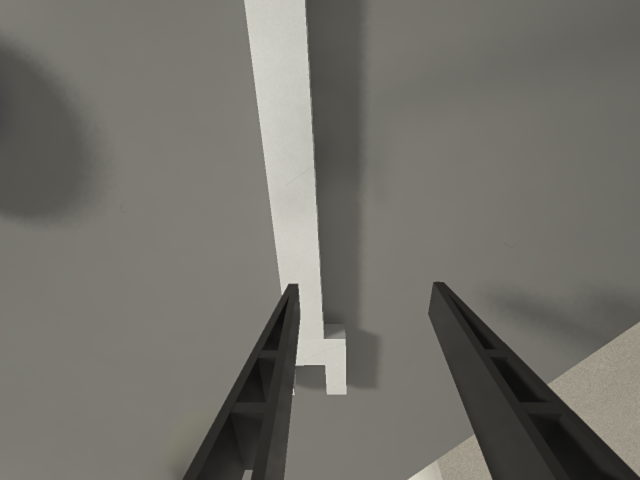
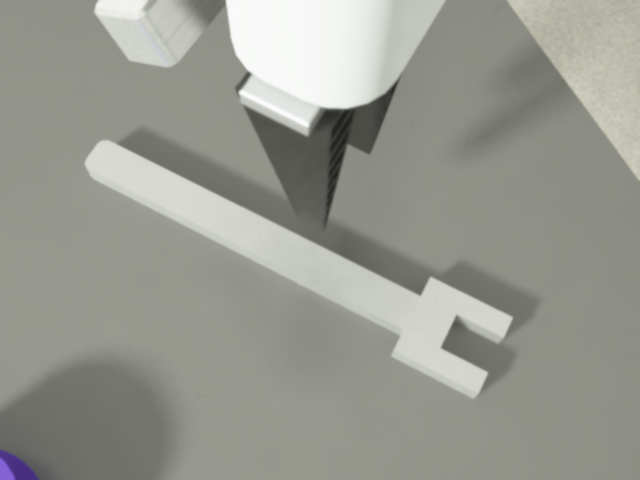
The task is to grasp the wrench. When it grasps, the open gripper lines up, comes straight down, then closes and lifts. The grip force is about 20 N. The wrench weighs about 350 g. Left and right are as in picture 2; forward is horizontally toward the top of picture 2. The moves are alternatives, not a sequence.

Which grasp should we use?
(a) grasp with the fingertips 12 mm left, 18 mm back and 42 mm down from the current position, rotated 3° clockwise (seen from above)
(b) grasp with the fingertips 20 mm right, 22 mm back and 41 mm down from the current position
(a)

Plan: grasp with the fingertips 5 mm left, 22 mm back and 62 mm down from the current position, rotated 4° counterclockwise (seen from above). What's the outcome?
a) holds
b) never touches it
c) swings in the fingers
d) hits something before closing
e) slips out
d

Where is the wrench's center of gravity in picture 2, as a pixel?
[303, 261]

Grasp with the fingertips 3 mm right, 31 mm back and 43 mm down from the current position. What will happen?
It's held firmly, and lifts cleanly.

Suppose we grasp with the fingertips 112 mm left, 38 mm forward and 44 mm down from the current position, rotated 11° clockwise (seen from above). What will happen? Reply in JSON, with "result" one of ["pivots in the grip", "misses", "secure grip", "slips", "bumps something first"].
{"result": "pivots in the grip"}

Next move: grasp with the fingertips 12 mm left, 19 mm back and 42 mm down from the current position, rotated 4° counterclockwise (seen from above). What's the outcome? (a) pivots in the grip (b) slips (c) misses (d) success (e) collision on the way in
d

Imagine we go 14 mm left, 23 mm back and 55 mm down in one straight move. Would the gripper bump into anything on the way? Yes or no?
Yes

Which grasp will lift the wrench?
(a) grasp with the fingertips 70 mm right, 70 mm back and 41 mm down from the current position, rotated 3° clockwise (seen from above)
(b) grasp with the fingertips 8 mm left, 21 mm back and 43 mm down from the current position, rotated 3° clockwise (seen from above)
(b)

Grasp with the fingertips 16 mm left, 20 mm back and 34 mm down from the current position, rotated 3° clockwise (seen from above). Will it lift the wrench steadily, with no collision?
No.

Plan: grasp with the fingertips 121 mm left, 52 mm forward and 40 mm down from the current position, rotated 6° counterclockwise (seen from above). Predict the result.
The fingers miss it, and close on air.
